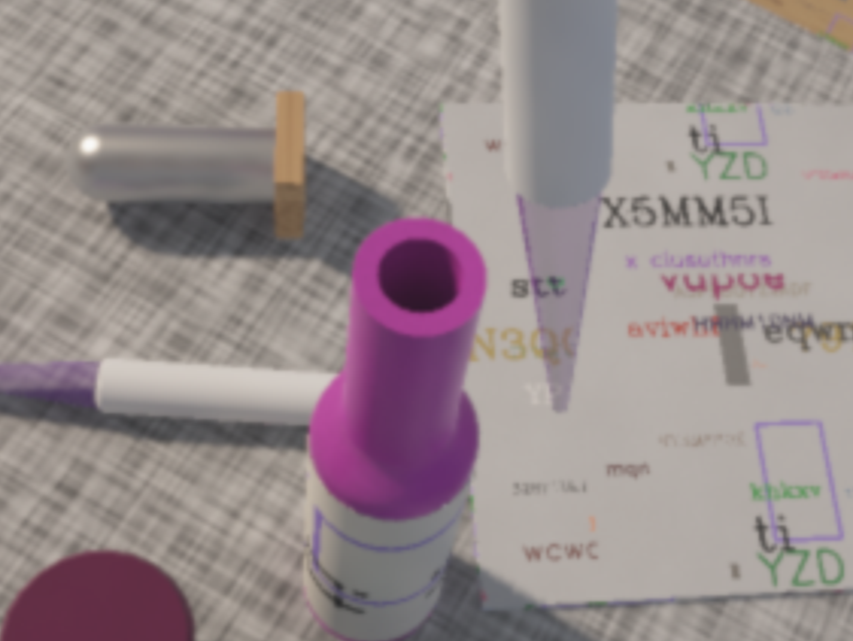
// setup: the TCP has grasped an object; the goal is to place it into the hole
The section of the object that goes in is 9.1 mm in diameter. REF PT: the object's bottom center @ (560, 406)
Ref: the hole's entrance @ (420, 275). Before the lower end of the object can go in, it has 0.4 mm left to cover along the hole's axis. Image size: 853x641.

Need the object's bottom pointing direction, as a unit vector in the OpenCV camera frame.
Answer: [0.01, 0.63, 0.78]
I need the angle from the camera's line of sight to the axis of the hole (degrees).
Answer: 29°
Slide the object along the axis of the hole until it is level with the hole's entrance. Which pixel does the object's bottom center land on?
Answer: (559, 408)
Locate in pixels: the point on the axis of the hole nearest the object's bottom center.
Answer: (420, 273)
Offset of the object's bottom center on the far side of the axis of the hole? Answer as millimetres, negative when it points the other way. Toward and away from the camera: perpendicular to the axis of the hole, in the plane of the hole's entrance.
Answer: -12.9
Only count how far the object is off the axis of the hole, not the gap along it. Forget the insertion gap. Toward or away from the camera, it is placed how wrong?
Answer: Too much toward the camera
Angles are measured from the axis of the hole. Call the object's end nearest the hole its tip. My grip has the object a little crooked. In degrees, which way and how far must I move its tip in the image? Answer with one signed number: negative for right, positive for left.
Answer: 11°
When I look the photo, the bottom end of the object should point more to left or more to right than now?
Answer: left
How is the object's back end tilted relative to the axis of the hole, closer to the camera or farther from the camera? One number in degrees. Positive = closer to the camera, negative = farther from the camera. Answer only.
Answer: -8
